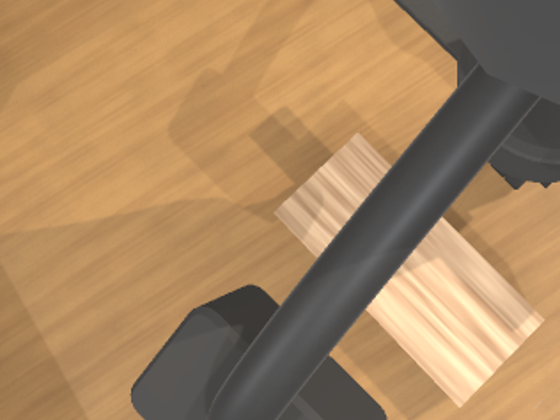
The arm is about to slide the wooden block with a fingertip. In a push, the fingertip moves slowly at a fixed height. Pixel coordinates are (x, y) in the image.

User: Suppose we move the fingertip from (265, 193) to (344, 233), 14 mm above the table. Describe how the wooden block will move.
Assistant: It slides along with almost no turn.

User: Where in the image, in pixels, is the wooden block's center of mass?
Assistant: (411, 267)

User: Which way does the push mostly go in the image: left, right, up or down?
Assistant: right
